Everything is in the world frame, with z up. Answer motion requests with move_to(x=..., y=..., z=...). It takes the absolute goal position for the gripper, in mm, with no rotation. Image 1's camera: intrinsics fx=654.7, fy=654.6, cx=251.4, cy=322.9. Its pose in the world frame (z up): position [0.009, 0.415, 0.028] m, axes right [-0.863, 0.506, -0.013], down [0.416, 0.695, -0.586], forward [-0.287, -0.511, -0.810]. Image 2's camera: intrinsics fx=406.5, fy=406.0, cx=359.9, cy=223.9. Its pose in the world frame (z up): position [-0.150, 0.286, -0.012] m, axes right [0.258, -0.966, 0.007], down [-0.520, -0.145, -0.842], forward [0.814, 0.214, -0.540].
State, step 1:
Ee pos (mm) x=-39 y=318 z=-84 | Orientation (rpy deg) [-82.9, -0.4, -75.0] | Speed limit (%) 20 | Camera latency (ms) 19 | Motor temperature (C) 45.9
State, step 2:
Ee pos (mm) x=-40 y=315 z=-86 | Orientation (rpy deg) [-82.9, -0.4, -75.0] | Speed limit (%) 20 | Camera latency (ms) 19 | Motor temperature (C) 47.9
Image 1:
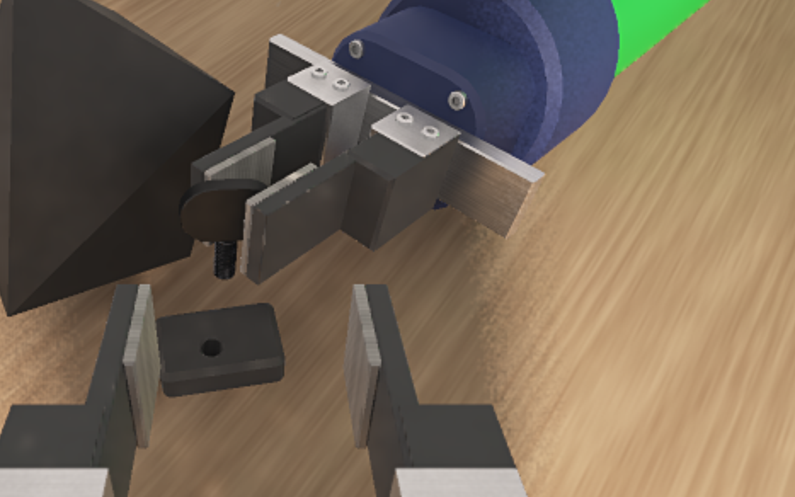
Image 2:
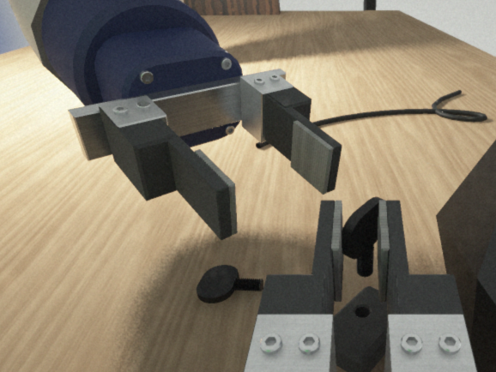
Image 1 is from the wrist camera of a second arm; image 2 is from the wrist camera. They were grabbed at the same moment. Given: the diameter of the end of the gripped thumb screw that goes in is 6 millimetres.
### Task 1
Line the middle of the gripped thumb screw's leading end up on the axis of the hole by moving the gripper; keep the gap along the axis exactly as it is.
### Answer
move_to(x=-33, y=317, z=-86)
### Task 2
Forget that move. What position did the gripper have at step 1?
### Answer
x=-39 y=318 z=-84
